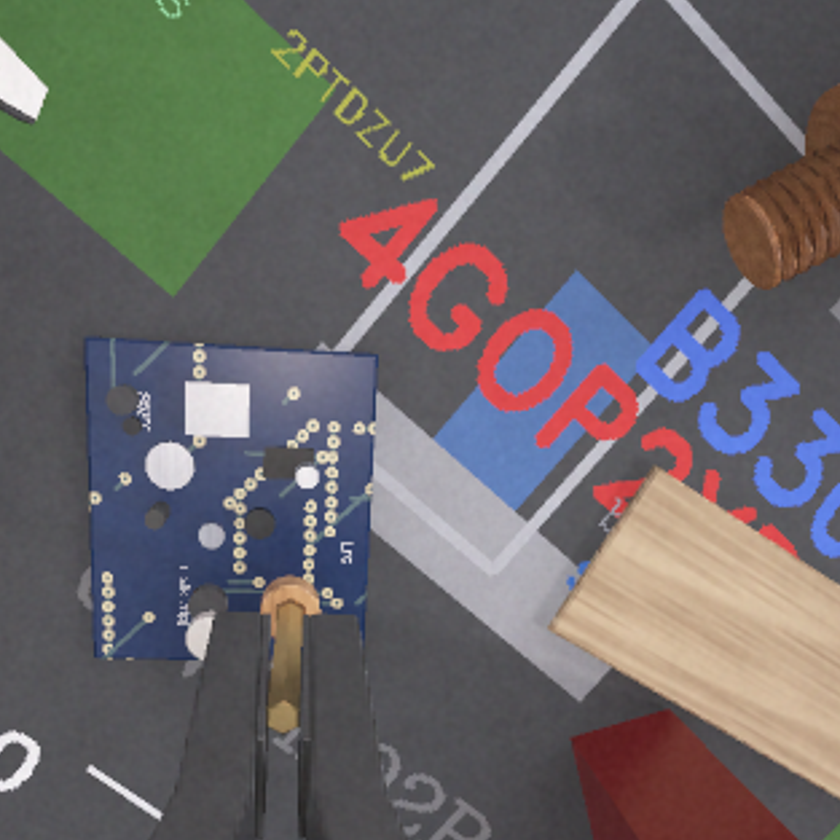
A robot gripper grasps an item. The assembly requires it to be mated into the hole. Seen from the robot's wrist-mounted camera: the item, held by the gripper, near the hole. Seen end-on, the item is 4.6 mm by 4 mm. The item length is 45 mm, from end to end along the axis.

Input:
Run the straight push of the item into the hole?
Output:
Yes. It's lined up and straight, so push it straight in.
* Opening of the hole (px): (290, 614)
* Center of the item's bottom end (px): (290, 615)
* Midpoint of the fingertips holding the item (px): (285, 664)
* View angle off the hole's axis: 16.3°
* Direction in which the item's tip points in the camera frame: [-0.10, -0.28, 0.95]
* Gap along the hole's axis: 0.2 mm
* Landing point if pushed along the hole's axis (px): (290, 614)
